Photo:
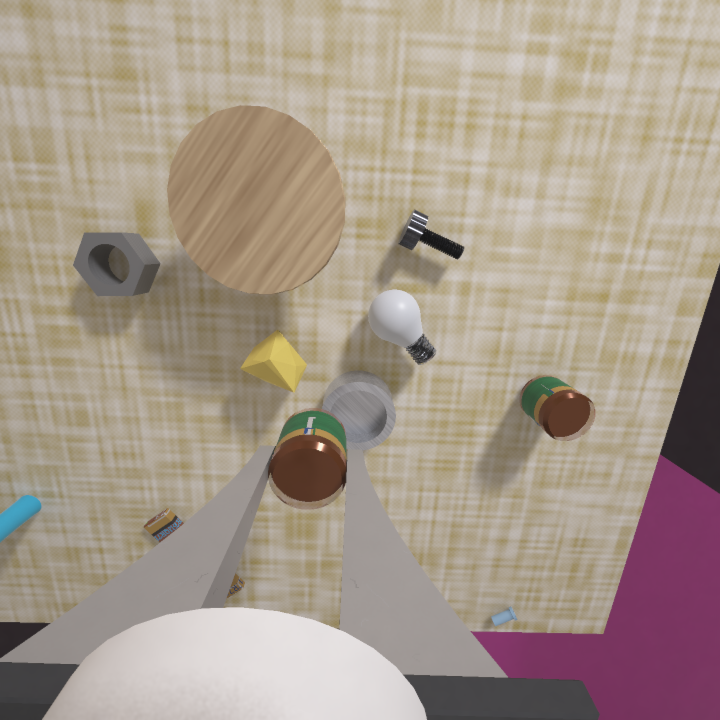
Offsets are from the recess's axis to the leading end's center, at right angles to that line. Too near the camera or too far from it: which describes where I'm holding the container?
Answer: Too near the camera.

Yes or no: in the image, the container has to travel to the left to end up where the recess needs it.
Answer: No

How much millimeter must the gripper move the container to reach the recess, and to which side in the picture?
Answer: 22 mm to the right

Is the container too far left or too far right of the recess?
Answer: left
